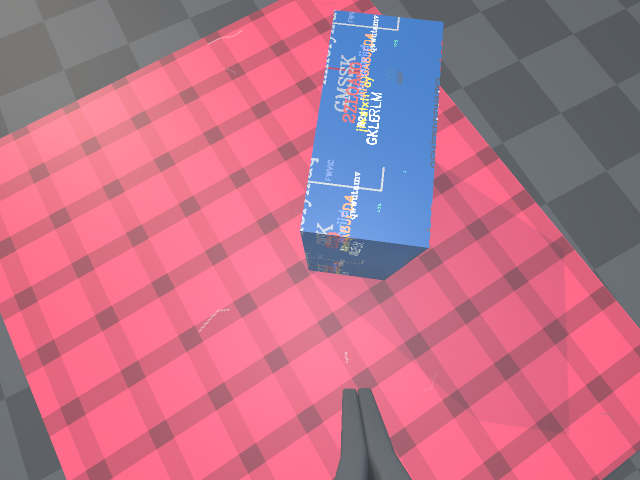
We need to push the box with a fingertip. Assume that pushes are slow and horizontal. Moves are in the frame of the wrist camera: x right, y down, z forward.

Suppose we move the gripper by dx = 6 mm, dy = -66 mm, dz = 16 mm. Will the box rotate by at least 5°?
No.

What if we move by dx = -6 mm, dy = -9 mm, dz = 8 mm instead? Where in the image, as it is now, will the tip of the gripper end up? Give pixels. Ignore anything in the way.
(333, 371)

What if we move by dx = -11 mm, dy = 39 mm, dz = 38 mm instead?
(318, 461)

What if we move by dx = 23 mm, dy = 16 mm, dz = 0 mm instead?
(438, 467)
